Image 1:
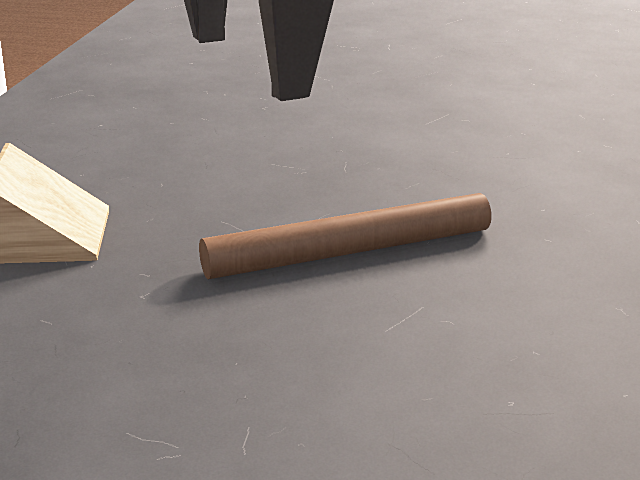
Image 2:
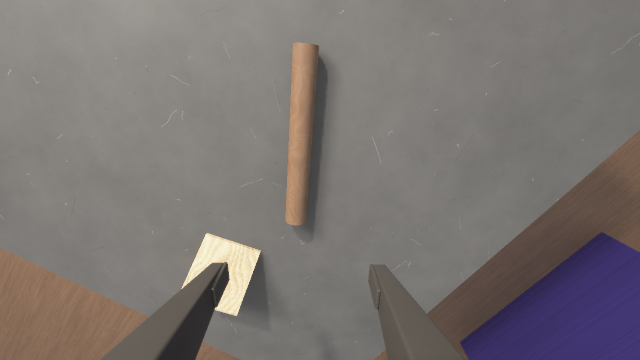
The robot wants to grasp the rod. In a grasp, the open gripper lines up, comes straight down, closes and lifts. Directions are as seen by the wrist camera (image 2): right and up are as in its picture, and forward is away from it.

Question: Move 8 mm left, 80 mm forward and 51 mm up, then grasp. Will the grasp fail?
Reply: No
